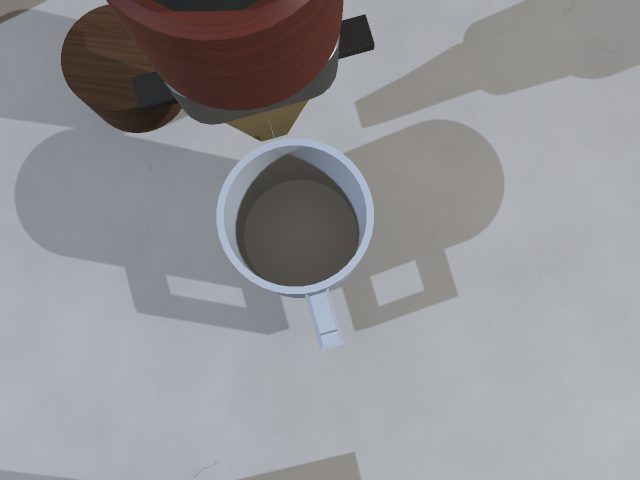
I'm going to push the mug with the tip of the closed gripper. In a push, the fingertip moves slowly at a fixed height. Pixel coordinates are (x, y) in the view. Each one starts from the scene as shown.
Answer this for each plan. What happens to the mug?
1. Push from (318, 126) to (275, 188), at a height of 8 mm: It slides, and turns counterclockwise by about 30° (seen from above).
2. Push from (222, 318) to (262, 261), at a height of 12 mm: It slides, and turns clockwise by about 20° (seen from above).
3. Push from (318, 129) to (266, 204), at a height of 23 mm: It slides, and turns counterclockwise by about 40° (seen from above).
